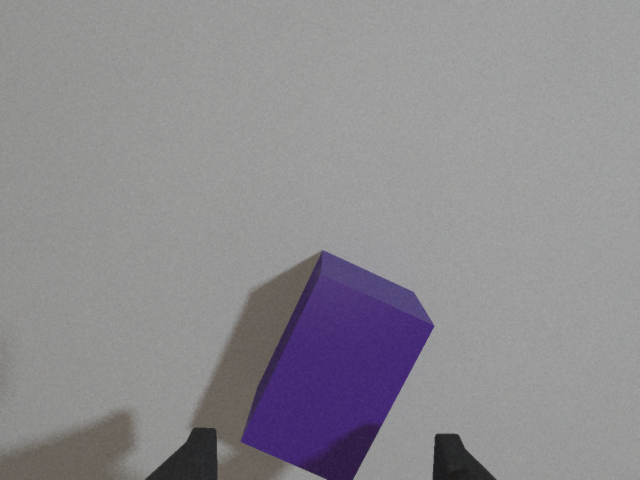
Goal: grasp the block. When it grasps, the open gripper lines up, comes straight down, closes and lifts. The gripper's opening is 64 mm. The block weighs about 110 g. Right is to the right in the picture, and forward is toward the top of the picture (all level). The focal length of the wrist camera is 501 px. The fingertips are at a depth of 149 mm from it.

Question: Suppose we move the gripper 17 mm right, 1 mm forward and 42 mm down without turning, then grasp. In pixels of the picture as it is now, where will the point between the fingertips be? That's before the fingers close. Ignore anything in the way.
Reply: (371, 391)

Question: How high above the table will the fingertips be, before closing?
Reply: 28 mm

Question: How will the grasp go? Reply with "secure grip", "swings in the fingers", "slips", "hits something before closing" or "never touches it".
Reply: hits something before closing
